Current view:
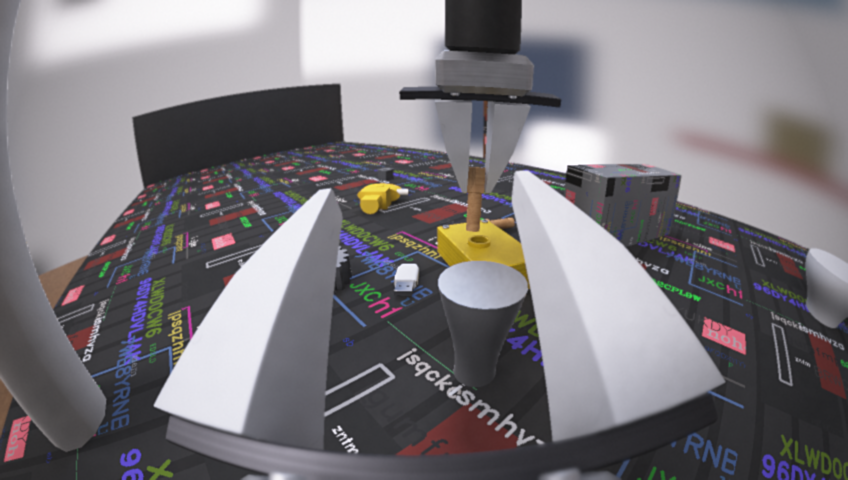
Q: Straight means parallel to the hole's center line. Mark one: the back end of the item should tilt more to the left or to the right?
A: left

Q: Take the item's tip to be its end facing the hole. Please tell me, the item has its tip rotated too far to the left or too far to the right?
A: Too far to the left.

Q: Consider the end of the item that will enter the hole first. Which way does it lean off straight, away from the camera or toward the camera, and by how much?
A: Toward the camera, 12°

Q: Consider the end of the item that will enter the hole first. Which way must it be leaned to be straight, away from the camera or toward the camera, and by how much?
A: Away from the camera, 12°

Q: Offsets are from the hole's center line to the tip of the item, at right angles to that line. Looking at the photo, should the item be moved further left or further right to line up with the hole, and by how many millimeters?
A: Further right, 5.2 mm
